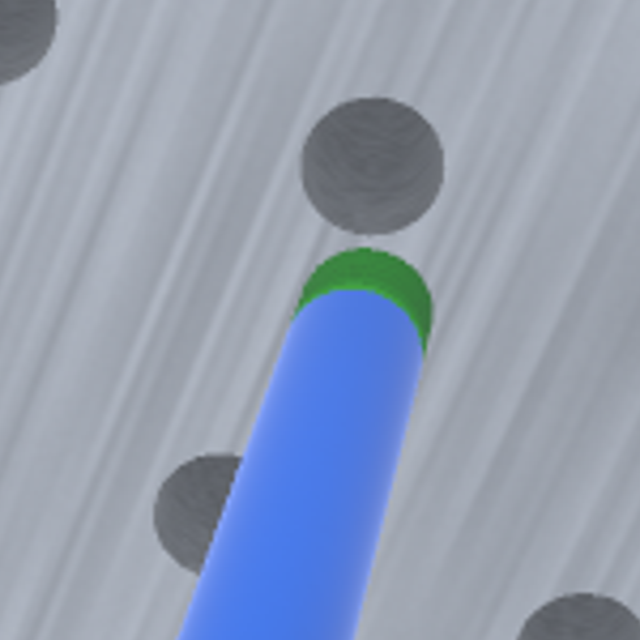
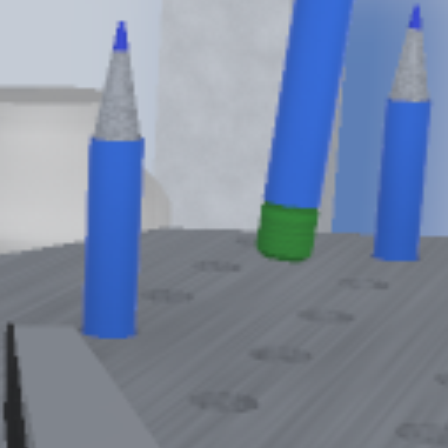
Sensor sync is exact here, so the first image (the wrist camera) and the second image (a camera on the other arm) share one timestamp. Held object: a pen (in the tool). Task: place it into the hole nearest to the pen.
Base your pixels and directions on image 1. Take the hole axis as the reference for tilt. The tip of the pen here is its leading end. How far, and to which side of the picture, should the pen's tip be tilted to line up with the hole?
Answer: 5° to the left

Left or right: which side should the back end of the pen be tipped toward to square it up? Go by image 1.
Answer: Right

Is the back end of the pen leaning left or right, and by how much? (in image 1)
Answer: Left, 5°

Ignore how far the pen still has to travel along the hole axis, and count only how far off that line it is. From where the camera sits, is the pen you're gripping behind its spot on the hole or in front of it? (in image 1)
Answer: Behind
